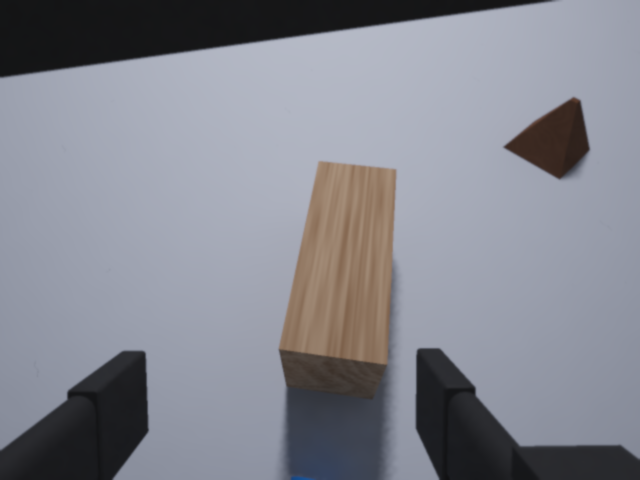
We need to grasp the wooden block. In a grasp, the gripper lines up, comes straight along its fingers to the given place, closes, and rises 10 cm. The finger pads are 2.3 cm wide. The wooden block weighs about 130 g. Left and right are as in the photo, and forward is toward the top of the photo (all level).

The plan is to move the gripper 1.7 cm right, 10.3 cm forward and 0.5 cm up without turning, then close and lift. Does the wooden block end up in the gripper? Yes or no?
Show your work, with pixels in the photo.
Open fingertips: (242, 147) and (423, 147)
Their height above the table: 8.2 cm
Way in: clear.
Between the pads: nothing. They close 3.3 cm short of it.
Answer: No
